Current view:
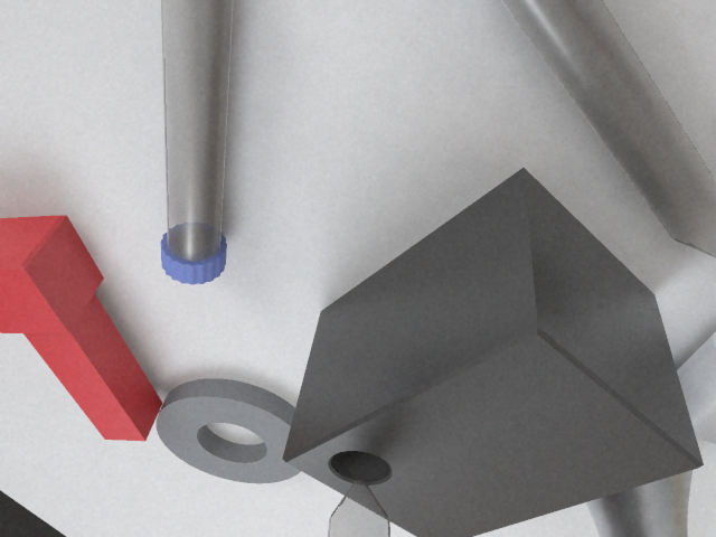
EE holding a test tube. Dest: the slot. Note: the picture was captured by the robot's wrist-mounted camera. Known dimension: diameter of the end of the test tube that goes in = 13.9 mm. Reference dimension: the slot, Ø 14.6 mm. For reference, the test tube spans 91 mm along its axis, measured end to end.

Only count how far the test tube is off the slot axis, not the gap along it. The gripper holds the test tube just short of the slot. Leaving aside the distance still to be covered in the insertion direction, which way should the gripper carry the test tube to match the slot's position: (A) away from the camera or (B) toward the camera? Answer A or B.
B
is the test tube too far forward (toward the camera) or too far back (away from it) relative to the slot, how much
too far back, 4 mm
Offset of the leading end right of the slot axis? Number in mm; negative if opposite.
1
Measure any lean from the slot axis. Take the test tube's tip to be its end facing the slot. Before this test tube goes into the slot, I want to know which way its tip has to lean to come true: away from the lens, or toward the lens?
Toward the lens
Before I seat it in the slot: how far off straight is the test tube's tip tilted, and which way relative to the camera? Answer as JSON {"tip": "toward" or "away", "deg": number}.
{"tip": "away", "deg": 20}
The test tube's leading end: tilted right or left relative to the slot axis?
left
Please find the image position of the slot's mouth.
(360, 468)
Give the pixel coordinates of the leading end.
(359, 485)
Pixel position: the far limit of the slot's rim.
(357, 483)
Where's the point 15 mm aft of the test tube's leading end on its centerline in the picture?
(359, 533)
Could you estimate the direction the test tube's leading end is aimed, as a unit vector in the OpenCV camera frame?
[0.01, -0.39, 0.92]
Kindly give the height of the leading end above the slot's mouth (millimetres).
2 mm
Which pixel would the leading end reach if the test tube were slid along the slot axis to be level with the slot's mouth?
(361, 476)
